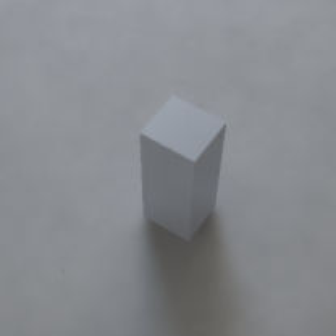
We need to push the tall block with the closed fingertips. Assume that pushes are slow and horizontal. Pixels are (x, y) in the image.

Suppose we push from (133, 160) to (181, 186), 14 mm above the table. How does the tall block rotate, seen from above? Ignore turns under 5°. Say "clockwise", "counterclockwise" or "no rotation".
clockwise
